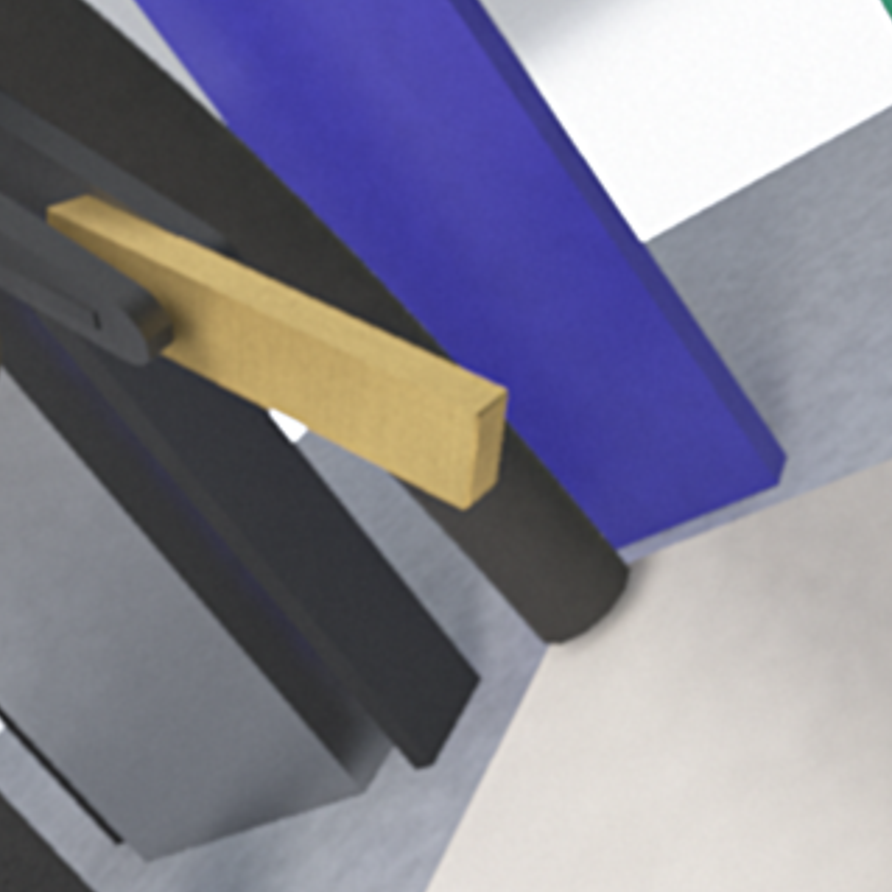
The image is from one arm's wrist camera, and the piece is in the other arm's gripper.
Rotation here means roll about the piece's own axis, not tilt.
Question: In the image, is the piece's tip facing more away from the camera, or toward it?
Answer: Toward
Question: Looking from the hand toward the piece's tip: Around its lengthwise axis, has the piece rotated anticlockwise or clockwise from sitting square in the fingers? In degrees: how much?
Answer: Anticlockwise, 14°
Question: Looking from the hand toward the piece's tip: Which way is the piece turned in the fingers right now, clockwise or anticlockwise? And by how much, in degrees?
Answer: Anticlockwise, 14°
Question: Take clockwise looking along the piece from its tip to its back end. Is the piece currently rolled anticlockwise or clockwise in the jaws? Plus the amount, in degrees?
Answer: Clockwise, 14°
